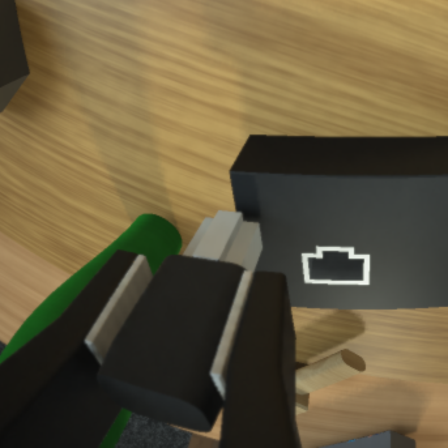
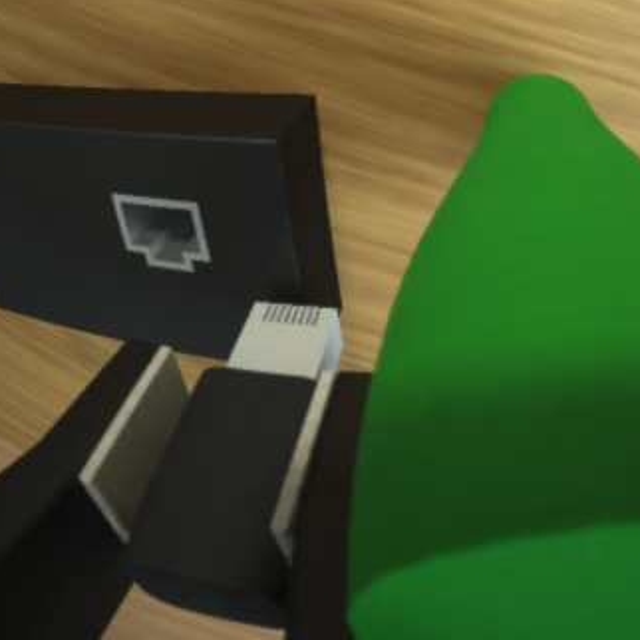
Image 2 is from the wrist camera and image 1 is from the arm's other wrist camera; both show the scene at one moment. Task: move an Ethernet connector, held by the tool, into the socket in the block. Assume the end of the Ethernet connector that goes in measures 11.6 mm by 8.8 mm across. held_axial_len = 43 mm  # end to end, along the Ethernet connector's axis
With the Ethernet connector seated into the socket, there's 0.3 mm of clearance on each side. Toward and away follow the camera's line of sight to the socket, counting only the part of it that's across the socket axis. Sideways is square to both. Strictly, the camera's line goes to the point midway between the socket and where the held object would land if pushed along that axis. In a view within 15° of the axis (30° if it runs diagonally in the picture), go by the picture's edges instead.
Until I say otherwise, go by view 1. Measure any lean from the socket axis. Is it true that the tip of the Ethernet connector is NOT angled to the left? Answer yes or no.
yes
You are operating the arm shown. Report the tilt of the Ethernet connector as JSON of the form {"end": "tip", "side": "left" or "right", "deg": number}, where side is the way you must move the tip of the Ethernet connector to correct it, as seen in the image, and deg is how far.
{"end": "tip", "side": "left", "deg": 2}
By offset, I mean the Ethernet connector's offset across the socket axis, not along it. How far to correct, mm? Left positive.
-23.0 mm
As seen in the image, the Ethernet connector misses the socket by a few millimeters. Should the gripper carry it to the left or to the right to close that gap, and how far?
To the right, 23.0 mm
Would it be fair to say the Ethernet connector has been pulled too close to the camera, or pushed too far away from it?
pulled
